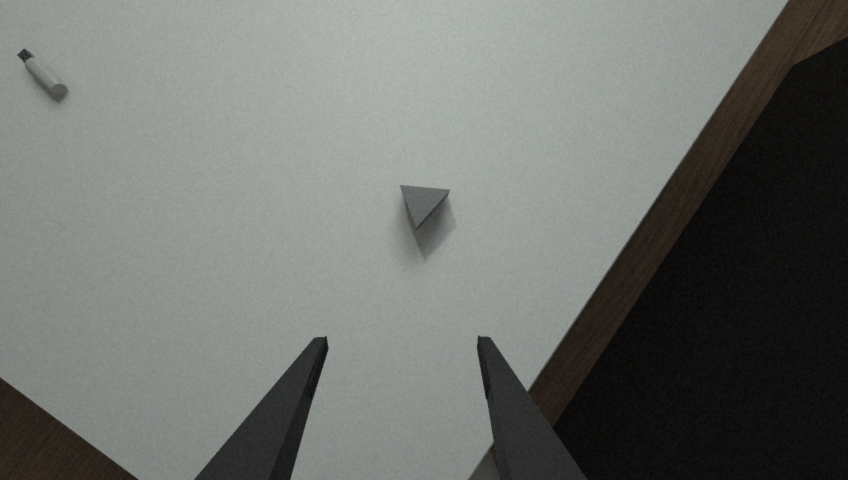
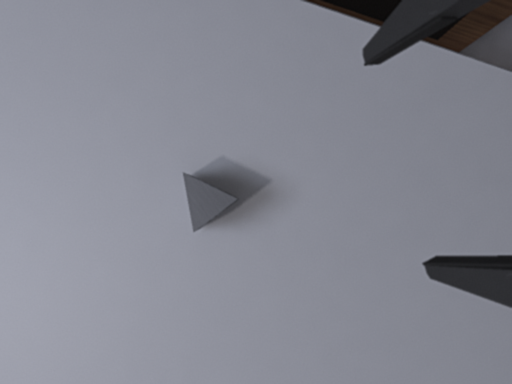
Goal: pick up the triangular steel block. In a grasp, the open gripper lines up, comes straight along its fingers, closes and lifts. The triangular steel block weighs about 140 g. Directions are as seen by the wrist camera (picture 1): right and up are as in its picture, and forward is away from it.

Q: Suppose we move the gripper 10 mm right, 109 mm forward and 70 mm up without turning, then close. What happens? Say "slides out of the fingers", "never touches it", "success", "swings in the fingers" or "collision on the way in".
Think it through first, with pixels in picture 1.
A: Open fingertips: [377, 209] and [469, 209]
Their height above the table: 29 mm
Way in: clear.
The fingers overlap it by 3 mm from their tips.
They meet a corner or a slope.
That's too steep for friction to hold.
Answer: slides out of the fingers

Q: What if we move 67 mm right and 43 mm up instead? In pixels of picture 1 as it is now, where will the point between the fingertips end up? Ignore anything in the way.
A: [548, 249]

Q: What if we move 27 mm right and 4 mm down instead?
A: [460, 351]

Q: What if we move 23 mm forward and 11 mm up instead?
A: [405, 308]

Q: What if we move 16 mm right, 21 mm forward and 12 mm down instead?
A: [436, 355]
